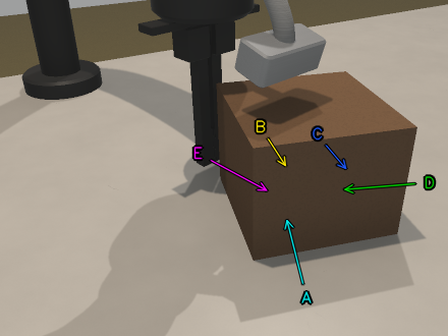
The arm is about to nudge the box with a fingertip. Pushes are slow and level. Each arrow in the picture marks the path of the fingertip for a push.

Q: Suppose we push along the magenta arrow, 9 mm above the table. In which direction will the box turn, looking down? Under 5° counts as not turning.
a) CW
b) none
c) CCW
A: c

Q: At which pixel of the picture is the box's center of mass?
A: (304, 156)

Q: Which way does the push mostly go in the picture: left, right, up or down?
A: right

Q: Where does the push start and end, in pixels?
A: From (210, 160) to (266, 190)
